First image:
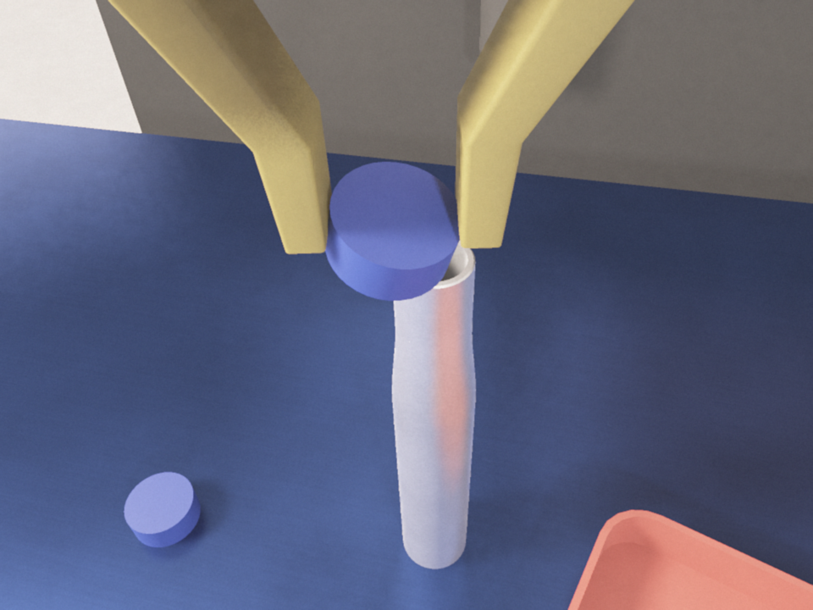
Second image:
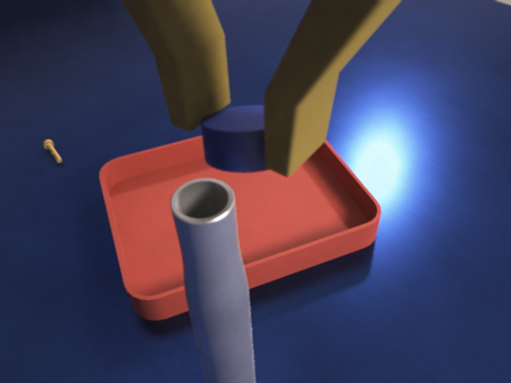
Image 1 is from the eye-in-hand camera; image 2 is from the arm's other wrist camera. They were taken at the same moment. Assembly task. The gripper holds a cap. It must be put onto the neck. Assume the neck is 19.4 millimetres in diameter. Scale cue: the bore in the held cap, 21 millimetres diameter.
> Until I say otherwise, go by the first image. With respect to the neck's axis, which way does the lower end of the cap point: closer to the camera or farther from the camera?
Farther

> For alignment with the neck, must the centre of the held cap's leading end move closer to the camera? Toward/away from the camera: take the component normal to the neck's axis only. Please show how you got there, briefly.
The first image: lower end at [387, 247], neck at [433, 258]
The second image: lower end at [250, 155], neck at [202, 199]
Let g be the gap along the axis, d the offset away from the first image's camera, and s the offset to the right in the first image
s ≈ -9.8 mm
In the first image it looks 2.4 mm out along the axis: 0.76 g + 0.65 d + 0.03 s = 2.4
In the second image it looks 10.0 mm out along the axis: 0.71 g - 0.48 d + 0.51 s = 10.0
Solving: g = 13.4 mm, d = -11.5 mm
Answer: No

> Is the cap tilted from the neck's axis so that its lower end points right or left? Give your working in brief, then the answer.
Lower end at [387, 247]
10 mm back along its center line: [396, 217]
If it were straight, that would be at [385, 207]
The difference has a component of 11.4 px right
At about 5.21 px/mm, that's 11.4 / 5.21 = 2.2 mm
Its rear end leans asin(2.2 / 10) = 13° that way, so its lower end points left
Answer: Left
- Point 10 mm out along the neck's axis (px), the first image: [433, 224]
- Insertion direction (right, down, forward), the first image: [0.03, 0.72, 0.70]
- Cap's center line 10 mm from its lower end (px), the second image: [247, 121]
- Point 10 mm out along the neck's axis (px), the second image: [198, 174]
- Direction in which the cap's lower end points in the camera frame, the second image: [0.06, 0.91, 0.42]
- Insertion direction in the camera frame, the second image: [0.03, 0.72, 0.70]
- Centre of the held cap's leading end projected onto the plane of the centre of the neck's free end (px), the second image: [251, 189]
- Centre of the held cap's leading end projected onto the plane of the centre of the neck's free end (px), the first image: [390, 295]
